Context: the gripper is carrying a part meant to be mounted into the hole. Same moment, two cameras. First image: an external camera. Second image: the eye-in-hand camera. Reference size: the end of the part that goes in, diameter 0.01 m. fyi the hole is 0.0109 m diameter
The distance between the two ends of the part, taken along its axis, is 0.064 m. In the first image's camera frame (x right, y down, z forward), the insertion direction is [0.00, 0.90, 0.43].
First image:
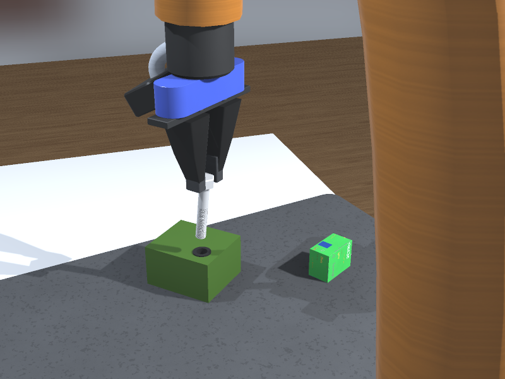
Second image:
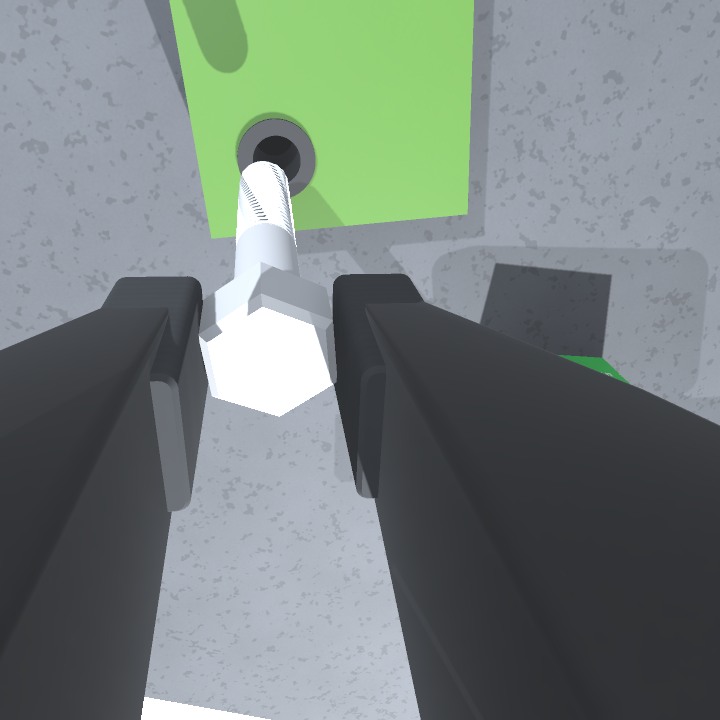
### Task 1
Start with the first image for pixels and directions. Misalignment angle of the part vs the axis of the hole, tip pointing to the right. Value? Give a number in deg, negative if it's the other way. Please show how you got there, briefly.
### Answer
Tip at [200, 236]
50 mm back along its center line: [204, 190]
If it were straight, that would be at [199, 188]
The difference has a component of 5.0 px to the right
At about 1.1 px/mm, that's 5.0 / 1.1 = 4.5 mm
Its back end leans asin(4.5 / 50) = 5° that way, so its tip points to the left
=> -5
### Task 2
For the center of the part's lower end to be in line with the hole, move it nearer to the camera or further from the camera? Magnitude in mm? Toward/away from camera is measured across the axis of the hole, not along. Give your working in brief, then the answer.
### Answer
Tip at [200, 236], hole at [201, 251]
Gap along the axis ≈ 18.1 mm
Pushed straight in, it lands at [201, 253]
Its miss has a component of 1.8 px nearer to the camera
Scale that way ≈ 0.53 px/mm
Offset = 1.8 / 0.53 = 3.4 mm
=> 3.4 mm further
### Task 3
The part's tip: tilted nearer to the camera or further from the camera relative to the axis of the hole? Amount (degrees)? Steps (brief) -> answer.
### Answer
If it were straight, the part would be seen about 61° from end-on
It's seen about 57° from end-on
Its back end leans 61 - 57 = 4° nearer to the camera, so its tip points further from the camera
=> 4° further
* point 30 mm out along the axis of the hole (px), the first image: [201, 223]
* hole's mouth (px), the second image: [276, 160]
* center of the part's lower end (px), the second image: [263, 184]
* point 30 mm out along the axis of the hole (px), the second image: [280, 190]
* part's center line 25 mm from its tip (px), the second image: [265, 232]
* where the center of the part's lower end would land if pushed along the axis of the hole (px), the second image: [263, 167]
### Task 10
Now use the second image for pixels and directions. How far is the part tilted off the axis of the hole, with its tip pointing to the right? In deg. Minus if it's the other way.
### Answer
0
